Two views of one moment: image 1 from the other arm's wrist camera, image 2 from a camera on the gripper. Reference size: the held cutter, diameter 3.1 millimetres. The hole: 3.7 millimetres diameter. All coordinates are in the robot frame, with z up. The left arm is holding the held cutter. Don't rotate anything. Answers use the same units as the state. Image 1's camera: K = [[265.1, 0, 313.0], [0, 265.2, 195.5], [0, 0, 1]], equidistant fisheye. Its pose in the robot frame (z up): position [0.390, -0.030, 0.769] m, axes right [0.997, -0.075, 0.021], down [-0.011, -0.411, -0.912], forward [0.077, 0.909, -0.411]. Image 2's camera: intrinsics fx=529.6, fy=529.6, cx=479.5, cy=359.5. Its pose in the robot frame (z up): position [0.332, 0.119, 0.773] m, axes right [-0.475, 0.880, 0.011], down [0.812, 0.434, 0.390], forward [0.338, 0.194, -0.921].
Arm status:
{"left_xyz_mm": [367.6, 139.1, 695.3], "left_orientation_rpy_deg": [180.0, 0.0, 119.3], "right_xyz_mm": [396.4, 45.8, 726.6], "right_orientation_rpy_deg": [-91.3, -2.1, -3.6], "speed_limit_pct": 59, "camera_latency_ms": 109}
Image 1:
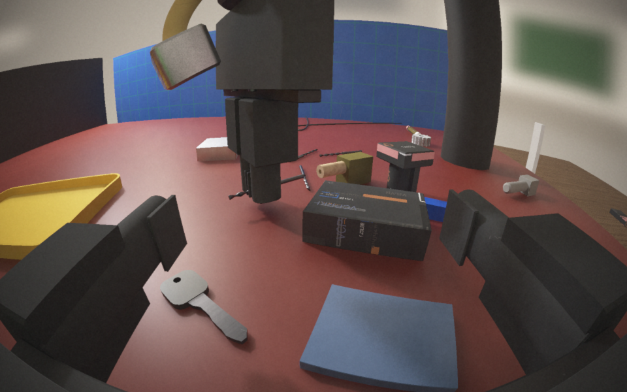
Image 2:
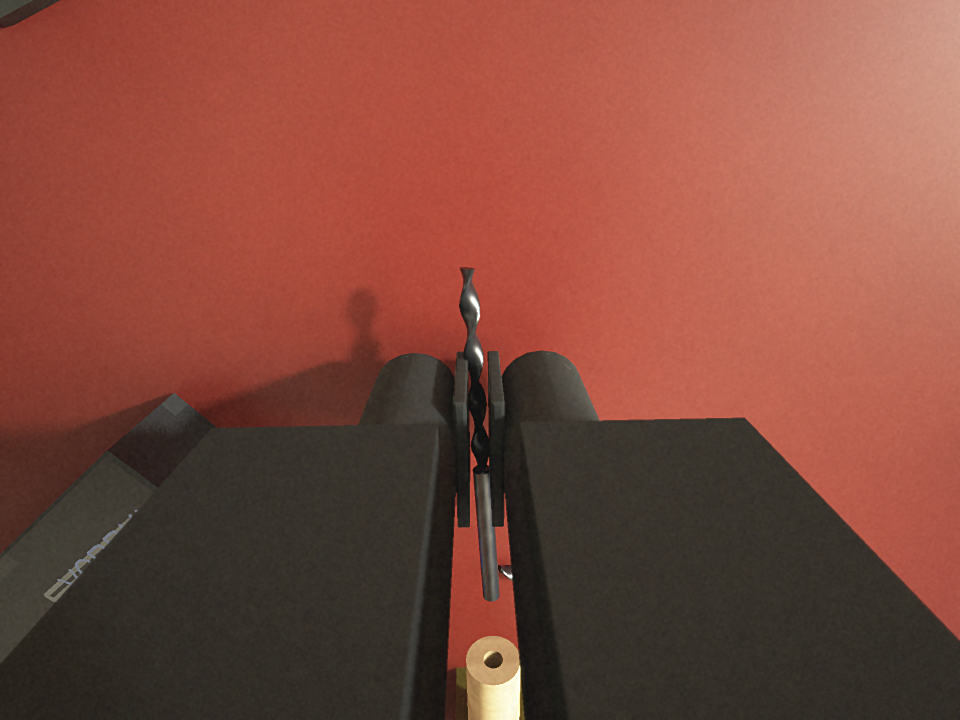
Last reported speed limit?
59%

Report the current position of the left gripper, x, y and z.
[367.6, 139.1, 695.3]
